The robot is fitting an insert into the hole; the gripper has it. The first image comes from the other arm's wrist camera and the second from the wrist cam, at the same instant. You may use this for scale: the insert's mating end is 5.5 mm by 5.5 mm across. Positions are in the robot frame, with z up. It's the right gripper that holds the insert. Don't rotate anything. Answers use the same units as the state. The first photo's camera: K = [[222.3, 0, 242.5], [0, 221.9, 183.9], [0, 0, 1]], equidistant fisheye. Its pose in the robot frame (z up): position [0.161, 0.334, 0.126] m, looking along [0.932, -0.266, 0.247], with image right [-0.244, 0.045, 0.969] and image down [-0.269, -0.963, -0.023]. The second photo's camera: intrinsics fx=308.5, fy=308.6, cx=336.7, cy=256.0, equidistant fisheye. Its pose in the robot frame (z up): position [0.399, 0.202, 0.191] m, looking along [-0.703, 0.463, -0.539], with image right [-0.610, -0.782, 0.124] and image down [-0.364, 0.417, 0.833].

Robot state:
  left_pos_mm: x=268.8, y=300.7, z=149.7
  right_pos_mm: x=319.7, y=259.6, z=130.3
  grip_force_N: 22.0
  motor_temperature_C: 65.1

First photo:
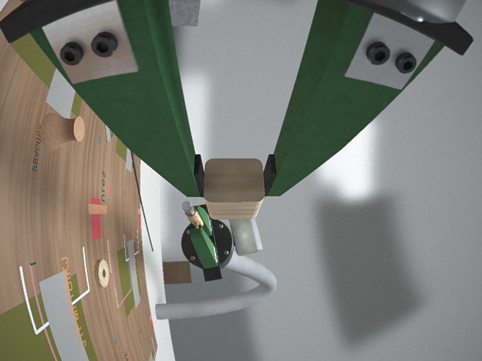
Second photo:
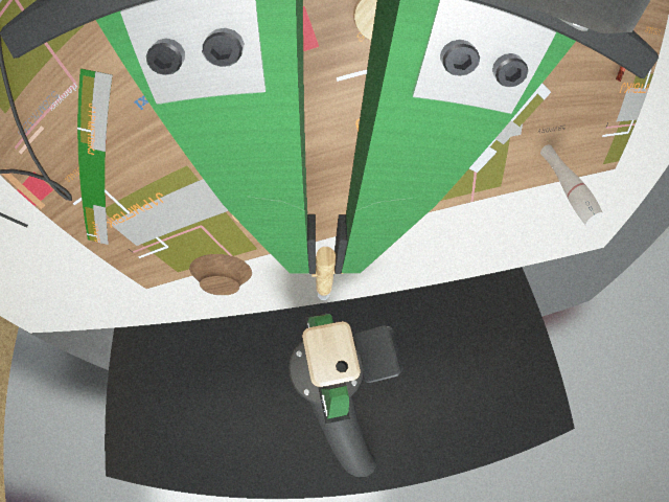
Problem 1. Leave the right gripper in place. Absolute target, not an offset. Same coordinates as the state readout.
x=319.7, y=259.6, z=130.3

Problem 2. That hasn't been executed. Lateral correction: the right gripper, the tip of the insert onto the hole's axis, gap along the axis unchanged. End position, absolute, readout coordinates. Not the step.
x=312.3, y=259.6, z=165.5
